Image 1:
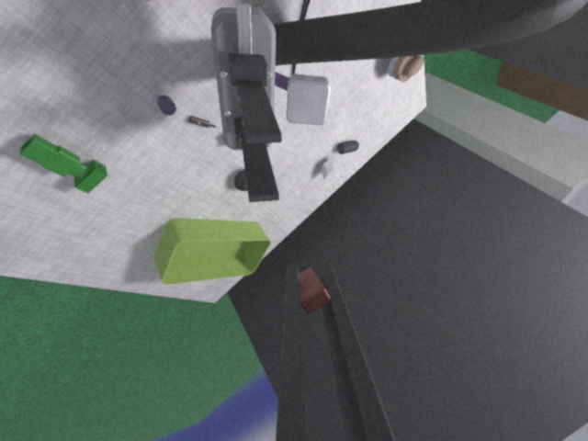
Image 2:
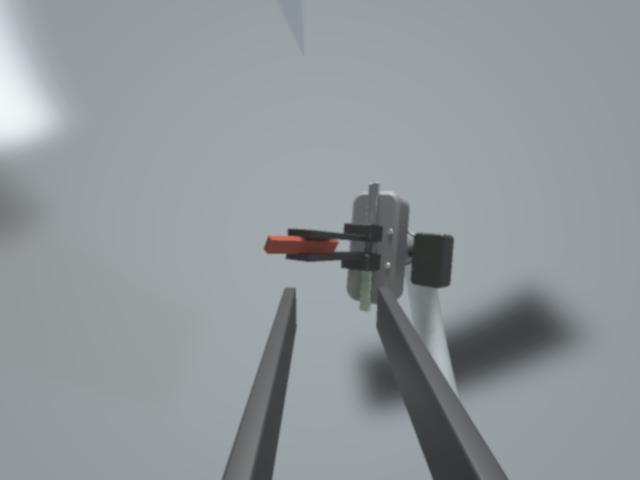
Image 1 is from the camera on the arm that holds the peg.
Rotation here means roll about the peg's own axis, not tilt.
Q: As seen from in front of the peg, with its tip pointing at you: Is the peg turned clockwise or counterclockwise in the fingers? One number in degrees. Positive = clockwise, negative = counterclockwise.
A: 30

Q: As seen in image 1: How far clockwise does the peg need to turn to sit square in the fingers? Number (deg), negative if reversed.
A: 30

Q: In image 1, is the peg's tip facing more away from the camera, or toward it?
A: Away
